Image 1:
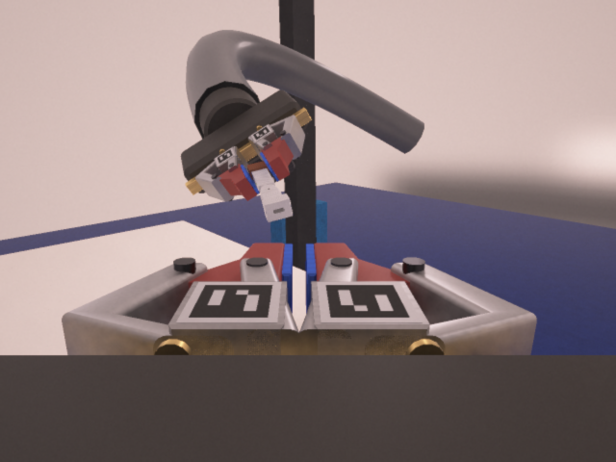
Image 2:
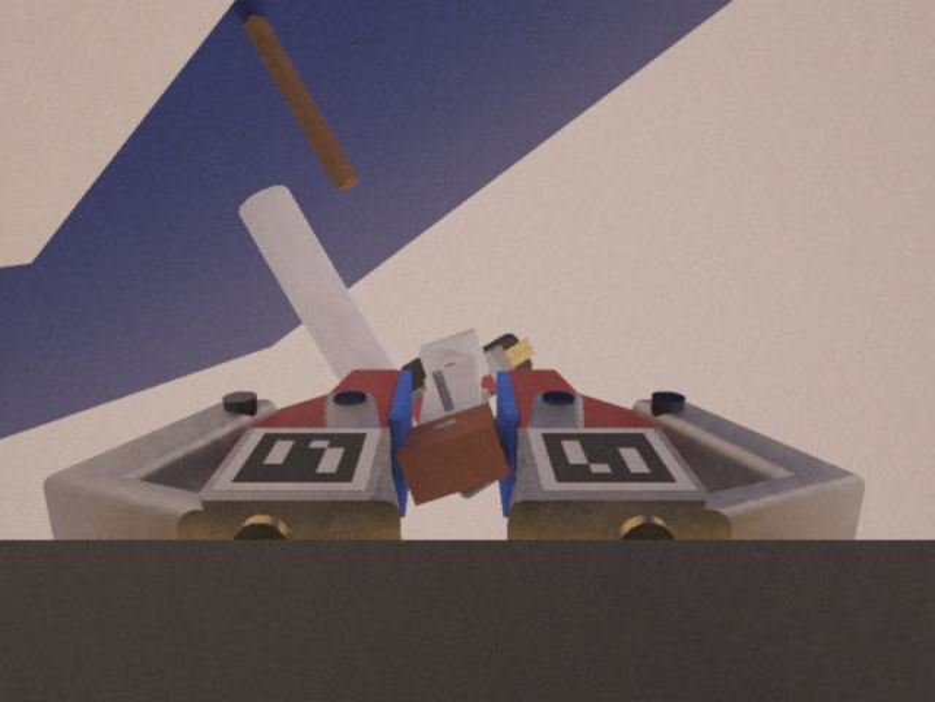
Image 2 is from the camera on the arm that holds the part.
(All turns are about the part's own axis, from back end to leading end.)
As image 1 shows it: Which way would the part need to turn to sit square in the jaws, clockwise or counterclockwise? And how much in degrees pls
Counterclockwise, 19°

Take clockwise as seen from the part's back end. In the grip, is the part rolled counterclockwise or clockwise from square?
Counterclockwise
